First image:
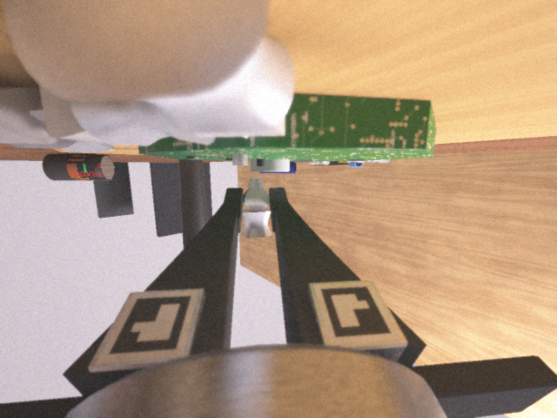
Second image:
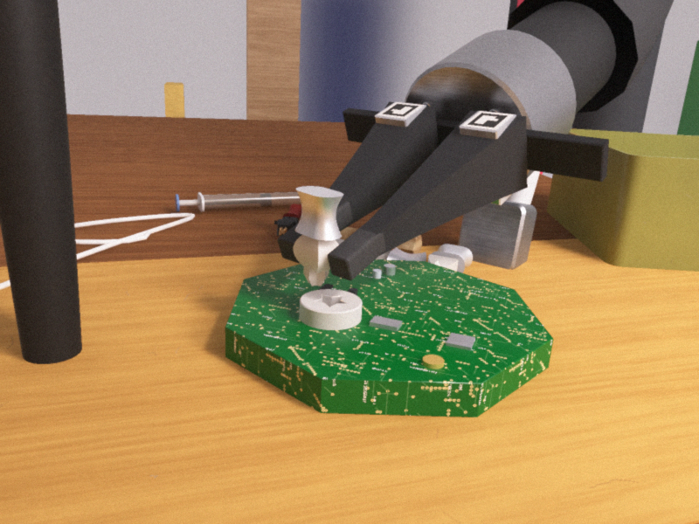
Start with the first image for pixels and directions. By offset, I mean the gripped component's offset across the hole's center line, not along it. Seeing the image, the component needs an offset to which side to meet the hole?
The right

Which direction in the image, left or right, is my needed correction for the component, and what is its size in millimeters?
Right, 8.3 mm

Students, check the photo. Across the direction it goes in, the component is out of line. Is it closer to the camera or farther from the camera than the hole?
Closer

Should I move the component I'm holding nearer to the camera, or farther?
I should move it farther.
